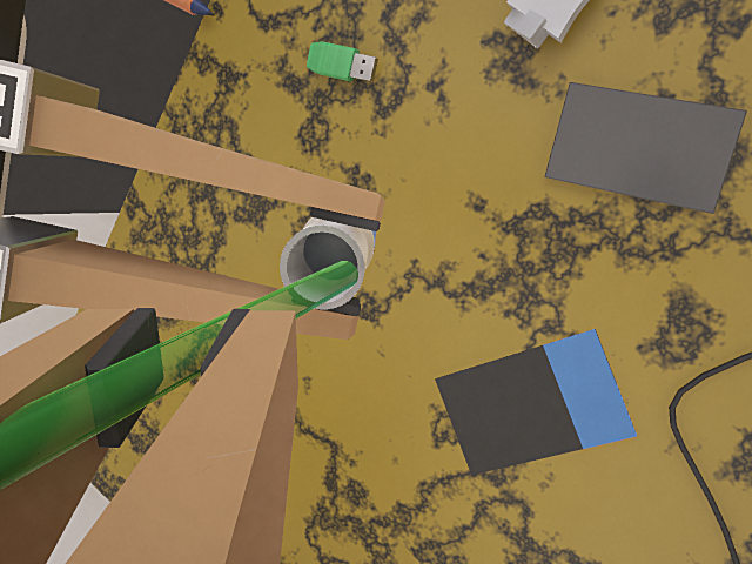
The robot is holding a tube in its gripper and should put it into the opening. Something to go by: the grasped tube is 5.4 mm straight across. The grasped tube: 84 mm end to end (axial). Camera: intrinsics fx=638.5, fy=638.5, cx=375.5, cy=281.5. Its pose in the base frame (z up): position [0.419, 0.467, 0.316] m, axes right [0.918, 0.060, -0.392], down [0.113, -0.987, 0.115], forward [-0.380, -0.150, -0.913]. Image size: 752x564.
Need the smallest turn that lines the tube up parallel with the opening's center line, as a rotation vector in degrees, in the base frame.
[-4, 19, 2]

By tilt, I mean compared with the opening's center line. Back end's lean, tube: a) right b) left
b

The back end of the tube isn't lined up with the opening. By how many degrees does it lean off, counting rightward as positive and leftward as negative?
-19°

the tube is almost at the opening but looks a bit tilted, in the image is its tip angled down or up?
its tip is angled up.

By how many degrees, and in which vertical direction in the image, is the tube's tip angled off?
3° up

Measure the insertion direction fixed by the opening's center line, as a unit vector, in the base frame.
[-0.39, 0.01, -0.92]

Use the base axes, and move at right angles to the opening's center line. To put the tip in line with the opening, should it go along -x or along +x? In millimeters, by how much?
5.0 mm -x
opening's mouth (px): (322, 267)
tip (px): (345, 274)
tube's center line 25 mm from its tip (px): (285, 305)
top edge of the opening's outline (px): (321, 232)
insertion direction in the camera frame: [0.01, -0.16, 0.99]
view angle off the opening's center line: 10°
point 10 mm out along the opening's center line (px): (317, 275)
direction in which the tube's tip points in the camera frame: [0.33, -0.20, 0.92]

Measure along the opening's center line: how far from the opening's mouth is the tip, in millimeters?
Can't tell exactly when looking along the axis: about 1 to 16 mm. A look from the side would settle it.
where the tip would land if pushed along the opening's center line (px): (348, 267)
